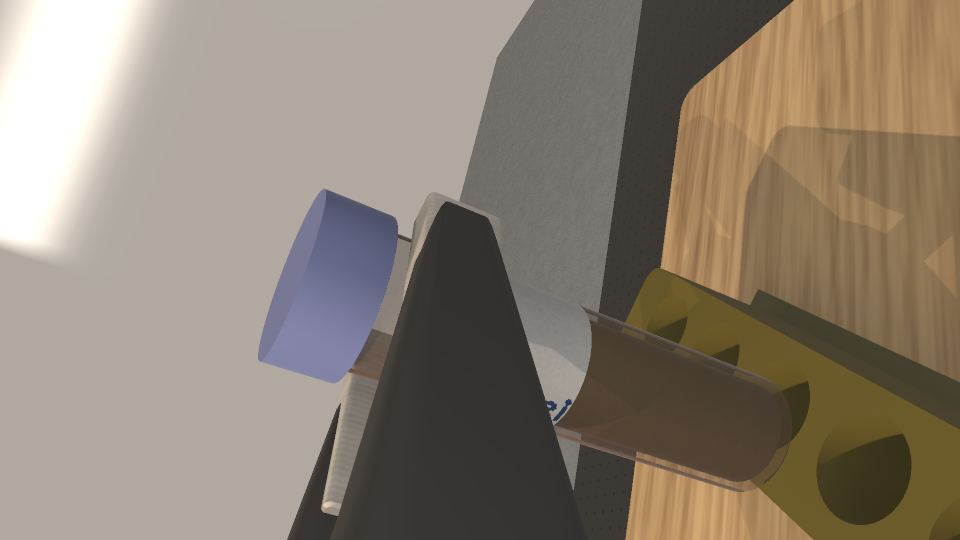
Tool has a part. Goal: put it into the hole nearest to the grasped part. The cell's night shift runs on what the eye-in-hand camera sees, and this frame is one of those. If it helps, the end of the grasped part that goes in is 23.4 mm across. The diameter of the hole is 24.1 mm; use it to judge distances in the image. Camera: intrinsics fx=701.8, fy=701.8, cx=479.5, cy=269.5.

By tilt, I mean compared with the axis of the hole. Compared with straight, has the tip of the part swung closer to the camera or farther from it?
farther
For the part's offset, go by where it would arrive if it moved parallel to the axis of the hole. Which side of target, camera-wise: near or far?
Near.
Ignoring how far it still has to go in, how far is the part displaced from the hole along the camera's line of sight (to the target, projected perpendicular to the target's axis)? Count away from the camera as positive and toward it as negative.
-1.7 mm
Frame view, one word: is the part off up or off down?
down
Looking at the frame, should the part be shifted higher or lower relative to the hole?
Higher
